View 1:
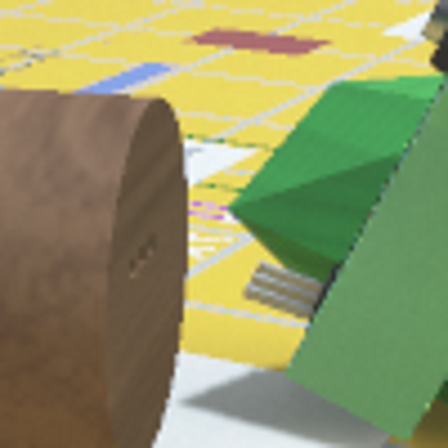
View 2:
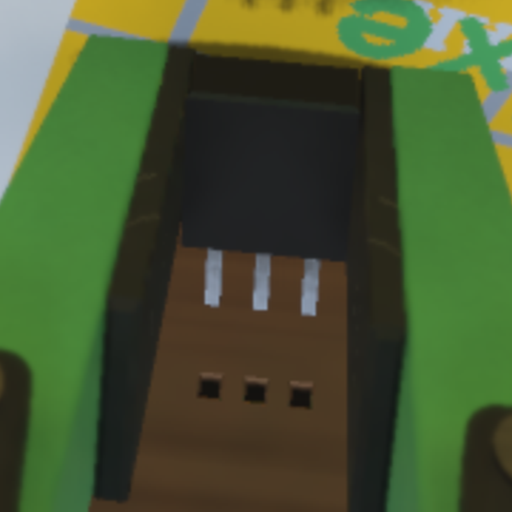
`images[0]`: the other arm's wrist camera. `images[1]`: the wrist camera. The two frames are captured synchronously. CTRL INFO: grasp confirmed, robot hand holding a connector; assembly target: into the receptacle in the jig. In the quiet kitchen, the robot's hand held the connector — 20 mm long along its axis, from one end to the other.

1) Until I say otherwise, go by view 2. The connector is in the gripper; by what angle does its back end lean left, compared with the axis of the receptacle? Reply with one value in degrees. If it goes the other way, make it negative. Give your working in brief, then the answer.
Tip at (260, 304)
10 mm back along its center line: (267, 195)
If it were straight, that would be at (264, 230)
The difference has a component of 2.0 px right
At about 14.42 px/mm, that's 2.0 / 14.42 = 0.1 mm
Its back end leans asin(0.1 / 10) = 1° that way, so its tip points left
So: -1
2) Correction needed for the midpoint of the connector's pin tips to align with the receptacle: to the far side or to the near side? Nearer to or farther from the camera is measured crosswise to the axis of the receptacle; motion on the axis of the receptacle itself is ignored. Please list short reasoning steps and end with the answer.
View 2: tip at (260, 304), receptacle at (255, 390)
View 1: tip at (251, 278), receptacle at (143, 255)
Let g be the gap along the axis, d the offset away from view 2's camera, and s the offset to the right in view 2
s ≈ 0.1 mm
In view 2 it looks 5.5 mm out along the axis: 0.4 g + 0.91 d = 5.5
In view 1 it looks 10.2 mm out along the axis: 0.98 g + 0.08 d - 0.2 s = 10.2
Solving: g = 10.3 mm, d = 1.5 mm
So: Near side
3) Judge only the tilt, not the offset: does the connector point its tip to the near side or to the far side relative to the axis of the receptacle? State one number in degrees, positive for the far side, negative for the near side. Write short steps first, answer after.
Tip at (260, 304)
10 mm back along its center line: (267, 195)
If it were straight, that would be at (264, 230)
The difference has a component of 38.1 px to the far side
At about 13.6 px/mm, that's 38.1 / 13.6 = 2.8 mm
Its back end leans asin(2.8 / 10) = 16° that way, so its tip points to the near side
So: -16
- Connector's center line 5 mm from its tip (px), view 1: (301, 296)
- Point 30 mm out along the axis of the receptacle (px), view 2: (265, 170)
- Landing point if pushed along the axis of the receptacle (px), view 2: (257, 371)
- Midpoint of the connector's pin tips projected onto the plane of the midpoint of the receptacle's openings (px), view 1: (143, 269)
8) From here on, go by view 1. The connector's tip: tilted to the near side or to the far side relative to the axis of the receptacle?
Near side
